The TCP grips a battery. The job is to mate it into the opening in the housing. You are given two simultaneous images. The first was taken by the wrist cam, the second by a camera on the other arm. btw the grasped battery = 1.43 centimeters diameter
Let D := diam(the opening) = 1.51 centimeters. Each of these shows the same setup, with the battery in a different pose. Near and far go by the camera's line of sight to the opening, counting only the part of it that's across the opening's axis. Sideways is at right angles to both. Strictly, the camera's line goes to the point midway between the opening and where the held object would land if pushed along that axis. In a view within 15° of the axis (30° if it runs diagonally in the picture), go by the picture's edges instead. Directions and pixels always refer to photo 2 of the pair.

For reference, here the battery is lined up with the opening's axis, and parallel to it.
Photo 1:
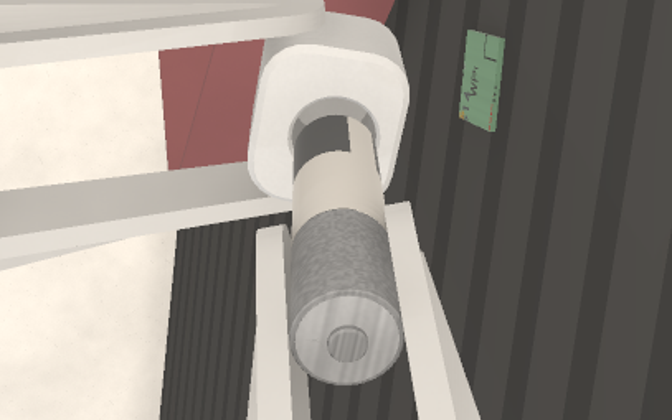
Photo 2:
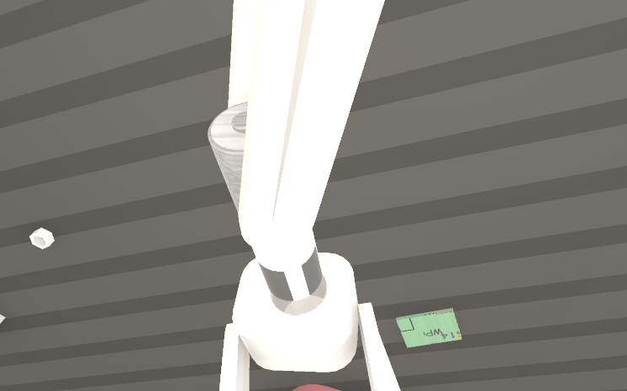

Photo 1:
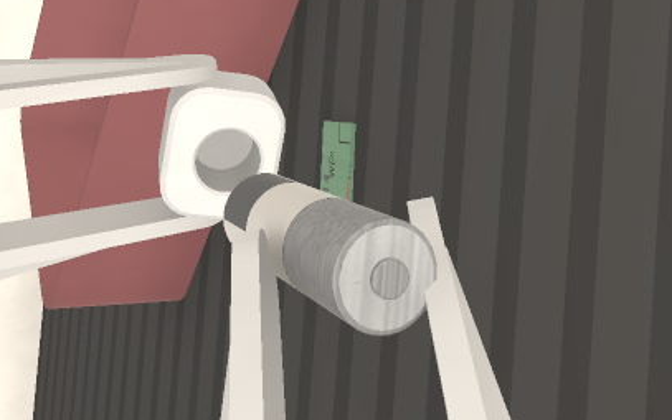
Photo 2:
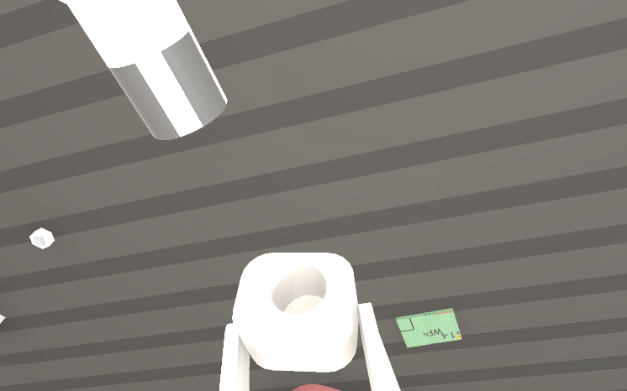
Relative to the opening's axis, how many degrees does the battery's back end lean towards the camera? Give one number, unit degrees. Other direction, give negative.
-14
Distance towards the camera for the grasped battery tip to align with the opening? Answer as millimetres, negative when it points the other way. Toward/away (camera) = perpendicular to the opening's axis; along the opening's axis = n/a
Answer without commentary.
3.6
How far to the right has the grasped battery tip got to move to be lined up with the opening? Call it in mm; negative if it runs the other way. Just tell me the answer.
8.7
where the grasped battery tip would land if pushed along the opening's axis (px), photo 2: x=262, y=288

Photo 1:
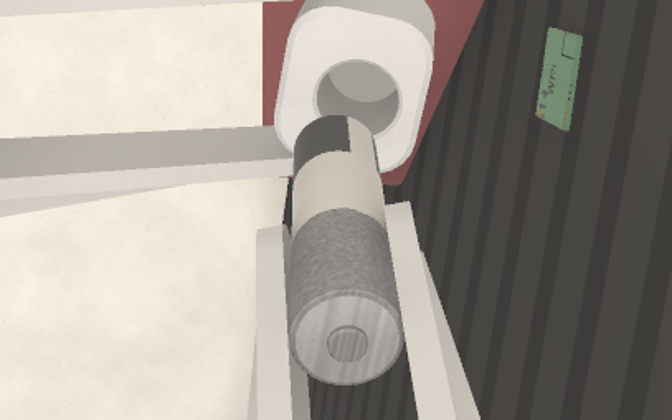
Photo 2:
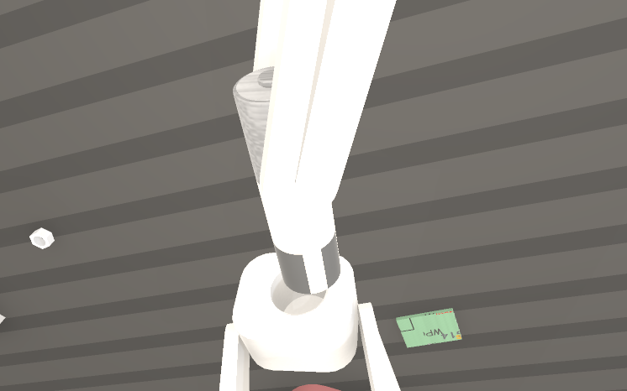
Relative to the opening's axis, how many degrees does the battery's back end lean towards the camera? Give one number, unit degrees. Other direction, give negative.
-8
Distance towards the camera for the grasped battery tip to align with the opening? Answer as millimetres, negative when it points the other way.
-3.7
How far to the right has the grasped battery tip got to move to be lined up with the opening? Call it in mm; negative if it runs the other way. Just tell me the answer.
-4.4
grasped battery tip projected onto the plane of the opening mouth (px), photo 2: x=317, y=293

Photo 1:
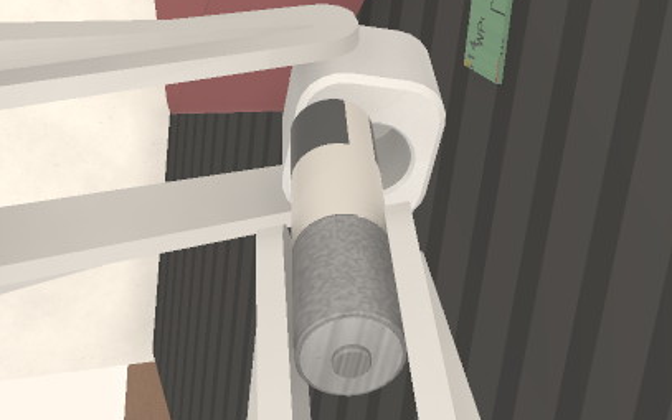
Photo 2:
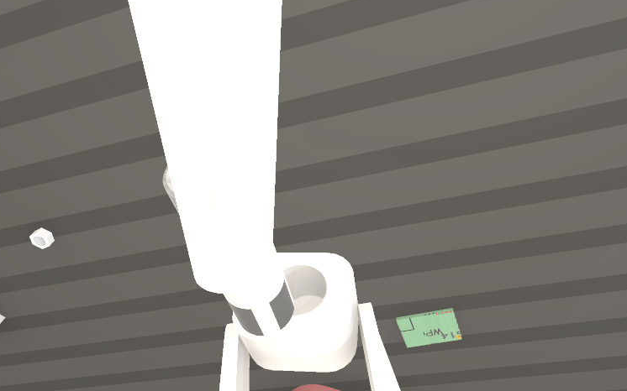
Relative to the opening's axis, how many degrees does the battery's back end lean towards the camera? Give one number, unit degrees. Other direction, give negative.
0
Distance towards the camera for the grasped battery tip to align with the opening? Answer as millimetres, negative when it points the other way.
-4.5
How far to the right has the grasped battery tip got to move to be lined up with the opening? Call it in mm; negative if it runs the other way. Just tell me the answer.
9.5
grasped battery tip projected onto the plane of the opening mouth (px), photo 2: x=268, y=314
